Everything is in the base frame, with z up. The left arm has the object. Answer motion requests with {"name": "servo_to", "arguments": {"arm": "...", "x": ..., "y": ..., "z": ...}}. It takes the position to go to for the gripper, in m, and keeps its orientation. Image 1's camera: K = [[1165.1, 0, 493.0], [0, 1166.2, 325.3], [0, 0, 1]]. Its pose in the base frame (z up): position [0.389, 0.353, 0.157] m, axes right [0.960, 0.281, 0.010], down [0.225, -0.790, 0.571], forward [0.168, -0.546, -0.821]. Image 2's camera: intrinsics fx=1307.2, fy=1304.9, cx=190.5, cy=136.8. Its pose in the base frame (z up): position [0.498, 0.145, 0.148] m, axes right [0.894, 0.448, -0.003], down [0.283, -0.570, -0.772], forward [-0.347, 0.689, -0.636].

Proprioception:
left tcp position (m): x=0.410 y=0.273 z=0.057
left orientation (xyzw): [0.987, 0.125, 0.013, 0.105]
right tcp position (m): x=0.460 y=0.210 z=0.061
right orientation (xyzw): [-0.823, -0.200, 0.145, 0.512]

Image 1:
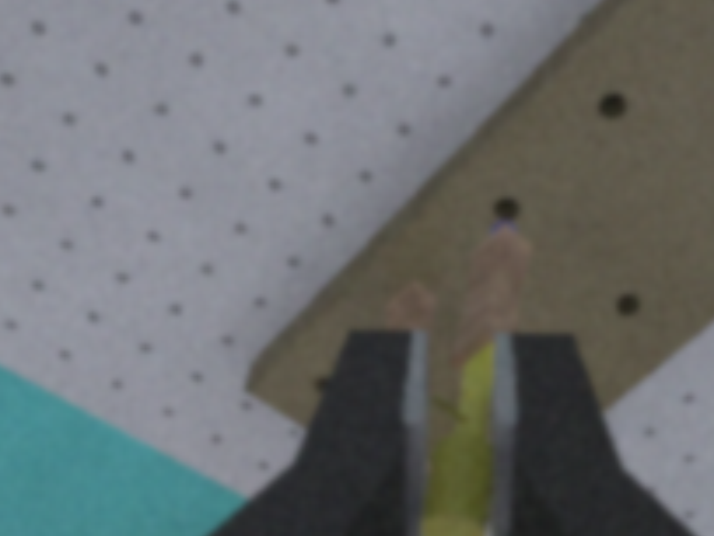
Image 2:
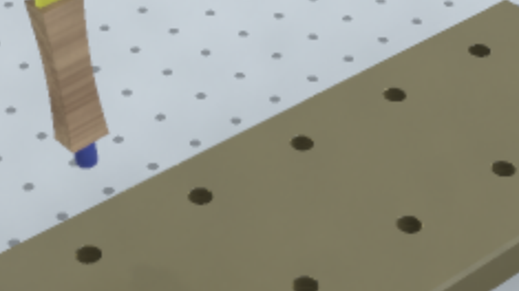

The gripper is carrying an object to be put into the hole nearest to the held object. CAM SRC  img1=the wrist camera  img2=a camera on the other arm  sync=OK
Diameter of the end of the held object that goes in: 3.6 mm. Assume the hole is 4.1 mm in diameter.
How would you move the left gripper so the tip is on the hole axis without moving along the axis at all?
{"name": "servo_to", "arguments": {"arm": "left", "x": 0.412, "y": 0.268, "z": 0.057}}

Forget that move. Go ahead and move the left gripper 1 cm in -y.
{"name": "servo_to", "arguments": {"arm": "left", "x": 0.410, "y": 0.263, "z": 0.057}}
